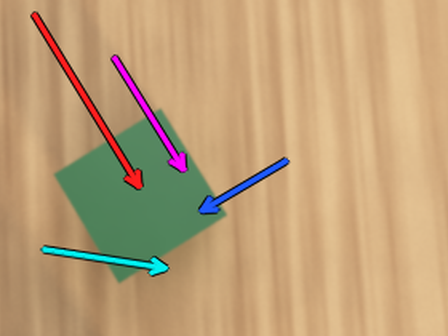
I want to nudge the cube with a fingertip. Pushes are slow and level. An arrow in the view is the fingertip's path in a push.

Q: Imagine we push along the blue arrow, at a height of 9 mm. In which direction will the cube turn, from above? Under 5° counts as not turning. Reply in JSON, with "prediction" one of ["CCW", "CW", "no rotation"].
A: {"prediction": "CW"}

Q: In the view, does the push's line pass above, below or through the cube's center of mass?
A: Below it

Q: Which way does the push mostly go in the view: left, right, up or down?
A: left

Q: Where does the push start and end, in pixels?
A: From (285, 161) to (202, 210)
